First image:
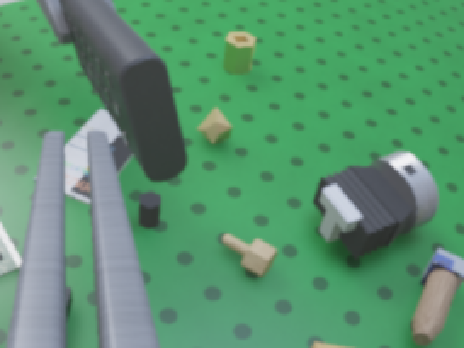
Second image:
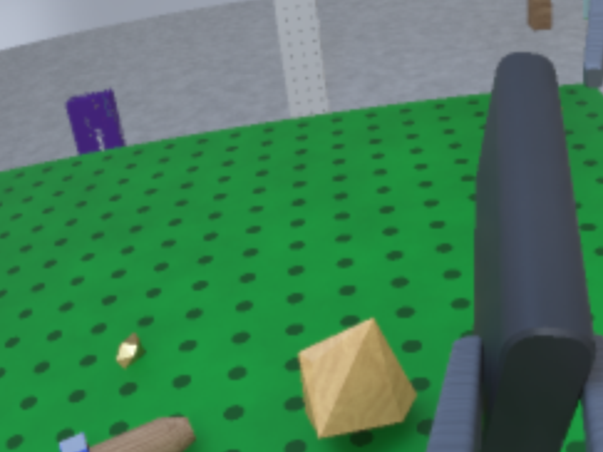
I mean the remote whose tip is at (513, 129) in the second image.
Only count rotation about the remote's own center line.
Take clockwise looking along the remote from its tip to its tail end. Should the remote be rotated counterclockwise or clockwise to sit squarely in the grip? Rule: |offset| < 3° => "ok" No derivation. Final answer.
clockwise
